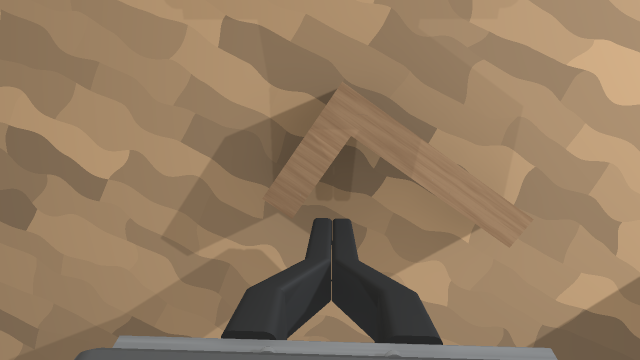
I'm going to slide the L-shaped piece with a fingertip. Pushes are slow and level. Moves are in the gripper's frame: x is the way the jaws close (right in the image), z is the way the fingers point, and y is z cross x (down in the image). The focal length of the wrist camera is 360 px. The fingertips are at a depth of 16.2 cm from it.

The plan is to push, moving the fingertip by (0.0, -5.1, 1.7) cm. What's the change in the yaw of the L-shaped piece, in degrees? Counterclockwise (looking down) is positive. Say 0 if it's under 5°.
-34
